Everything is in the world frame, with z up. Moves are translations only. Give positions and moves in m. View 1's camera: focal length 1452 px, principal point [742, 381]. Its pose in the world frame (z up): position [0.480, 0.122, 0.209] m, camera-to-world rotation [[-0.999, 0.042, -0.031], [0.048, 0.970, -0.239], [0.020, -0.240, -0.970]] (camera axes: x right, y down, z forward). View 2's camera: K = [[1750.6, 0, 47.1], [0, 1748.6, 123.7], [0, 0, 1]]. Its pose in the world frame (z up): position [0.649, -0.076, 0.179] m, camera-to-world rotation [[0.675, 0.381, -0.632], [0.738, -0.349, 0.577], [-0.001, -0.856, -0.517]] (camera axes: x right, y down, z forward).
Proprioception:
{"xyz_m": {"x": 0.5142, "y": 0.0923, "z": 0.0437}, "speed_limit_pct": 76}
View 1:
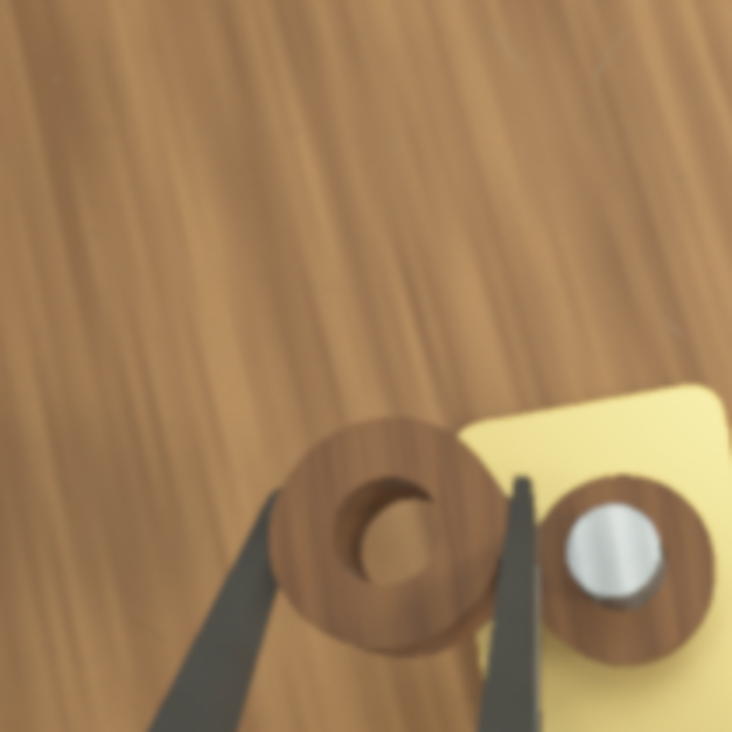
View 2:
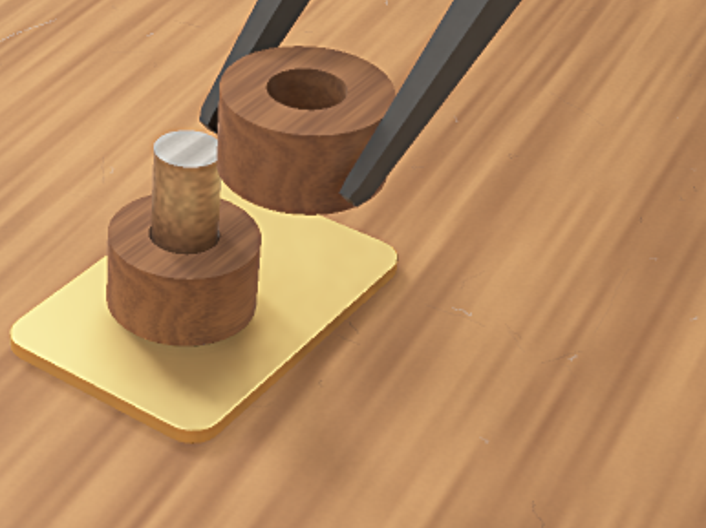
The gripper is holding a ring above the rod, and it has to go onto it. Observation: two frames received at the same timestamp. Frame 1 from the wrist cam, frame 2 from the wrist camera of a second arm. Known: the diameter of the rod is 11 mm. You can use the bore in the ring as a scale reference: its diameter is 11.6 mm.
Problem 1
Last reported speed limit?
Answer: 76%
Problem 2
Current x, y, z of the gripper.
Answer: {"x": 0.5142, "y": 0.0923, "z": 0.0437}
